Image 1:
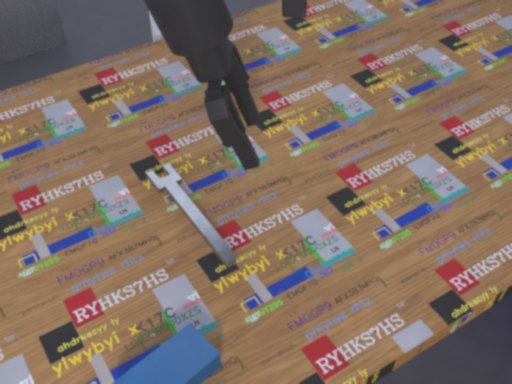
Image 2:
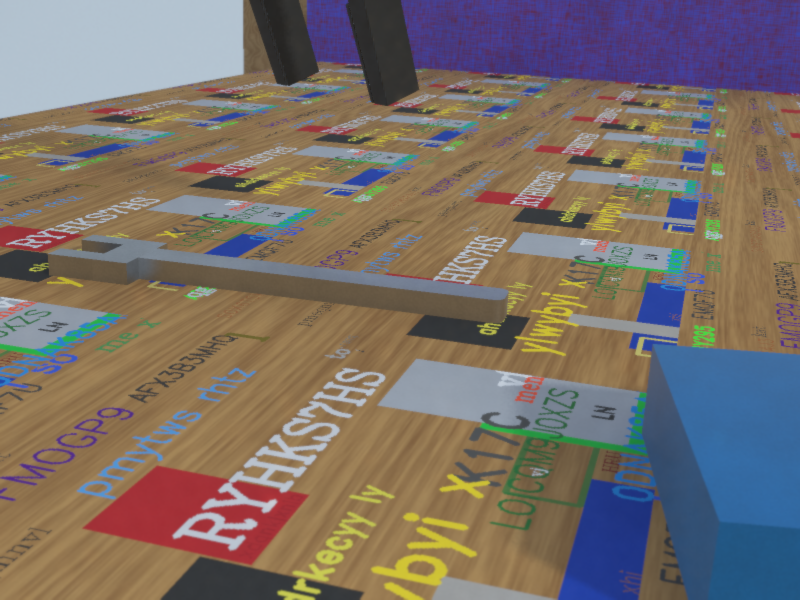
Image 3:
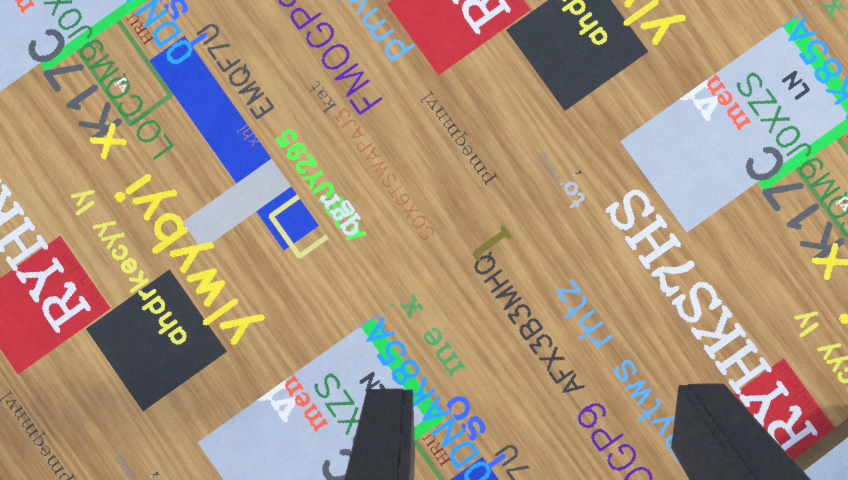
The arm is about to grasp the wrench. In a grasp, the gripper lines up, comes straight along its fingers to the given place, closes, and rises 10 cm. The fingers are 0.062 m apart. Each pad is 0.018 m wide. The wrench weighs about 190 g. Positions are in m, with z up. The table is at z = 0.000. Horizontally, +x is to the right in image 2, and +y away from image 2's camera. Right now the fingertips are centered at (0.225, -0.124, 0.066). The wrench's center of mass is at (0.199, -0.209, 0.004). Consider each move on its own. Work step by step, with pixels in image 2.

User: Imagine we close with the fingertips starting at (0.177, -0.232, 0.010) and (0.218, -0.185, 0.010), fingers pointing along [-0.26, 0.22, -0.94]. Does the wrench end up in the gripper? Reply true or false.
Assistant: Open fingertips: (186, 277) and (312, 247)
Their height above the table: 0.010 m
Way in: clear.
The fingers overlap it by 0.002 m from their tips.
They meet a corner or a slope.
That's too steep for friction to hold.
Answer: false

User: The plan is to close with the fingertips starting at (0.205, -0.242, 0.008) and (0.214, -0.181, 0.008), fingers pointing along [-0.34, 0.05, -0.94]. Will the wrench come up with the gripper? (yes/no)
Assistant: Open fingertips: (263, 294) and (303, 248)
Their height above the table: 0.008 m
Way in: clear.
The fingers overlap it by 0.004 m from their tips.
Width at the pads: 0.014 m
Once gripped, the pads press on it about 15° from head-on.
Weight: about 190 g
Center of mass: (257, 276)
The pads can hold that.
Answer: yes
